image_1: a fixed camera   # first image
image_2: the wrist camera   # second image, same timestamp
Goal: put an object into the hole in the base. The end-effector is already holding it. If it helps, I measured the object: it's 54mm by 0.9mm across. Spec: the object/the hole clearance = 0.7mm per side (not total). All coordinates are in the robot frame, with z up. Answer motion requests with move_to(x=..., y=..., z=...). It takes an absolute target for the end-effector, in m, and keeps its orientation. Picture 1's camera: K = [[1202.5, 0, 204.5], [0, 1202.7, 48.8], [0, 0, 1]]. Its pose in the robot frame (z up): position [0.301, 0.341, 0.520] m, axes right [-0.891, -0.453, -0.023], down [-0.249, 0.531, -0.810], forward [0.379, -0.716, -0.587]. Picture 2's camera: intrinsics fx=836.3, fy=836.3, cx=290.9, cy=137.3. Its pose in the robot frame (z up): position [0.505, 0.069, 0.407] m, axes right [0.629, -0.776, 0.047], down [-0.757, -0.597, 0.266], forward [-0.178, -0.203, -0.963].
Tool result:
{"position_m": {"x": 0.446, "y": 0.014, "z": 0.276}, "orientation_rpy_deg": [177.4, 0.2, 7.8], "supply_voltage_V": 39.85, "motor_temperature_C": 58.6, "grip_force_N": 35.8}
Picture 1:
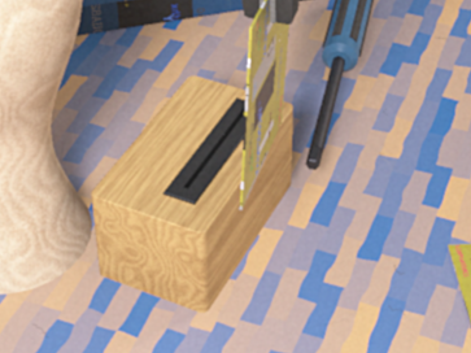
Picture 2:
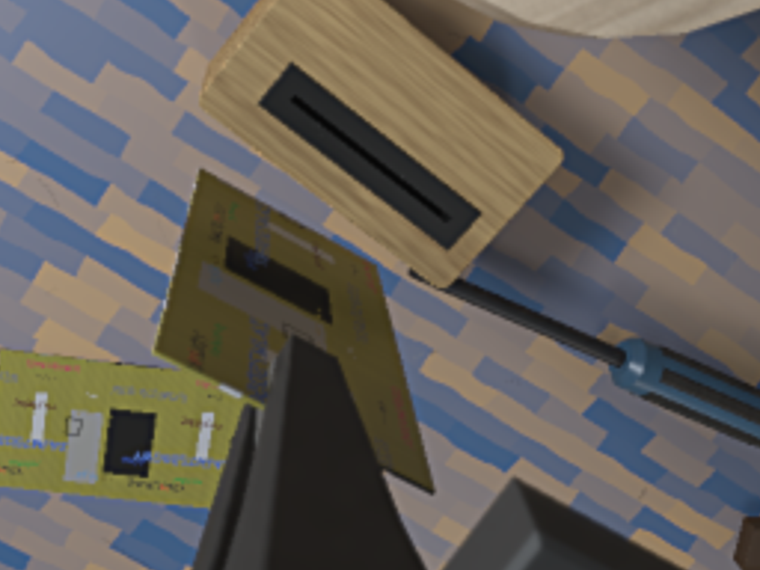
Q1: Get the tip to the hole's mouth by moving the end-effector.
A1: move_to(x=0.471, y=0.005, z=0.269)

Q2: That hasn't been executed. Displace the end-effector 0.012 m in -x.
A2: move_to(x=0.434, y=0.014, z=0.276)
